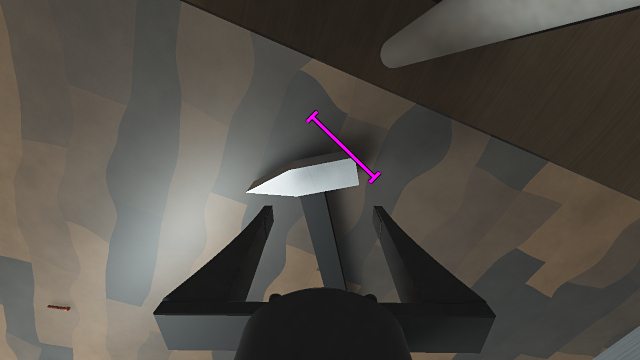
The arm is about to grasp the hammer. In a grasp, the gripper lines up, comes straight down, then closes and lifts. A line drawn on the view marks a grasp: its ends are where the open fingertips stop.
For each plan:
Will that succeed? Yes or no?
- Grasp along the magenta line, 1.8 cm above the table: No
